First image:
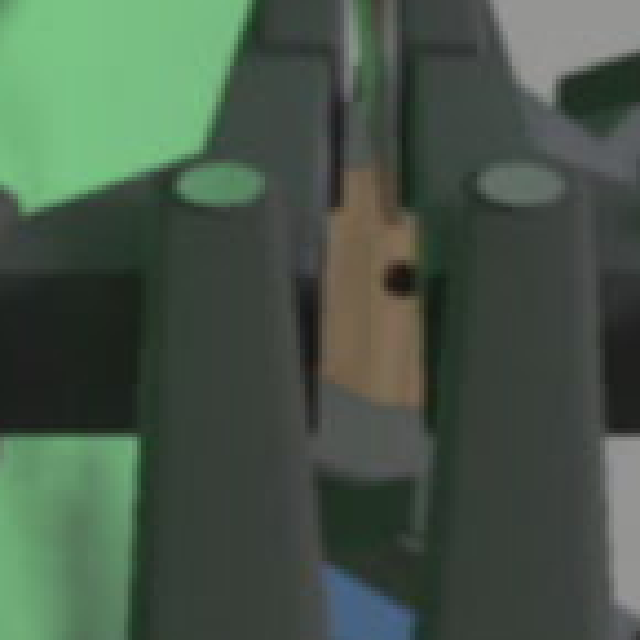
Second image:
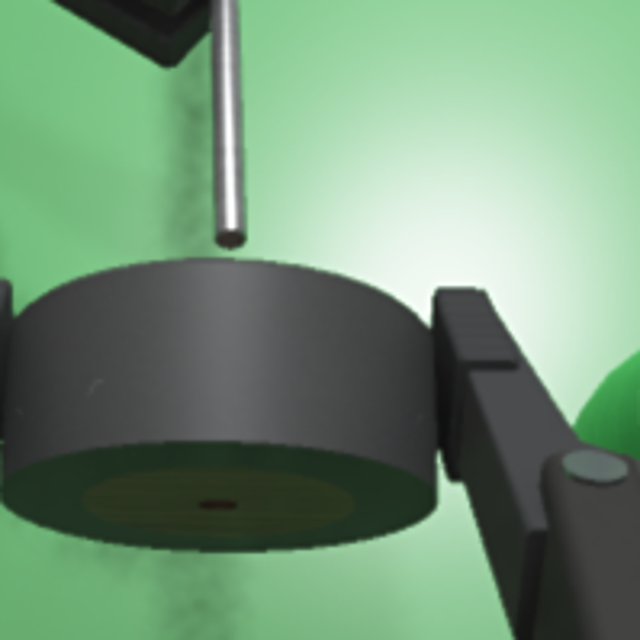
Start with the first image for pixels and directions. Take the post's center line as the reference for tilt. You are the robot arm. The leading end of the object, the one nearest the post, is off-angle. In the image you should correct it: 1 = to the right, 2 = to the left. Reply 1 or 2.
2

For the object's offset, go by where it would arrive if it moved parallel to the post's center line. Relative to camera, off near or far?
Near
